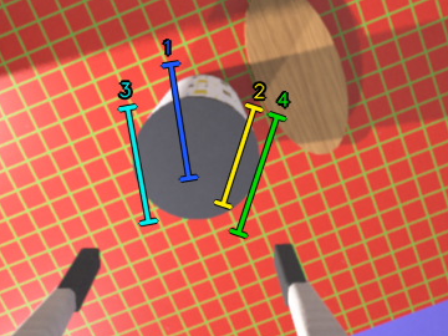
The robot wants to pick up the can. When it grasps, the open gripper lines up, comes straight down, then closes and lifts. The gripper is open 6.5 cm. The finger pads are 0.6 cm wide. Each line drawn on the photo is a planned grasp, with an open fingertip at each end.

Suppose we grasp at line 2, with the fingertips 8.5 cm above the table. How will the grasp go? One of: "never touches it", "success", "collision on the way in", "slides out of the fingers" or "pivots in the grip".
slides out of the fingers
